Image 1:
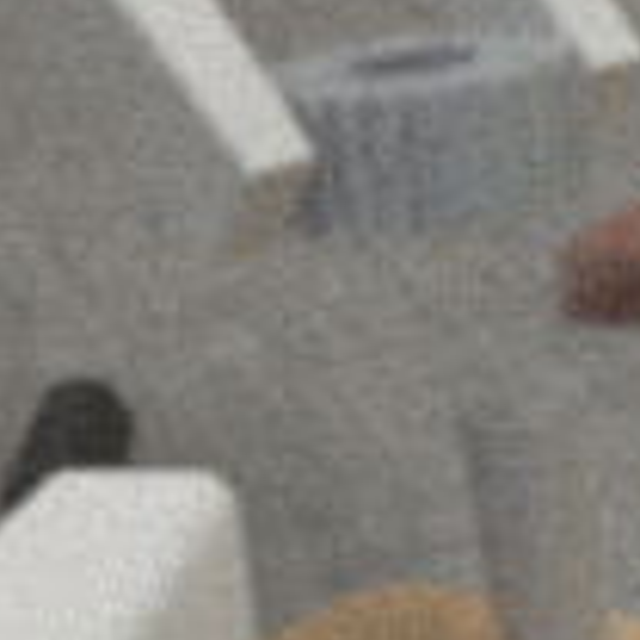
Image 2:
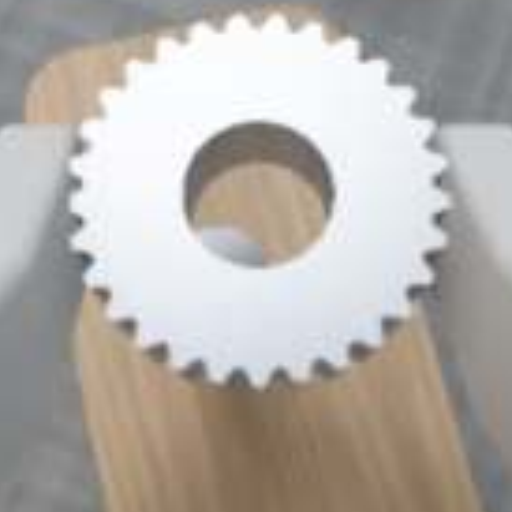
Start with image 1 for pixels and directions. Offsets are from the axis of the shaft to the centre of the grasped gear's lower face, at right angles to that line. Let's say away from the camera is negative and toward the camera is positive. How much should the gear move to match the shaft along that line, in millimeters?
-3 mm
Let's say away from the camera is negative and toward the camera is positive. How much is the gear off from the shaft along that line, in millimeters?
+3 mm
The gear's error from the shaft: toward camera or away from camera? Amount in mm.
Toward camera, 3 mm.
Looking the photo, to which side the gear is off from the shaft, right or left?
Left
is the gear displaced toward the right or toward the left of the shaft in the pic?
toward the left
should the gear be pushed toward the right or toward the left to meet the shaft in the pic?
toward the right
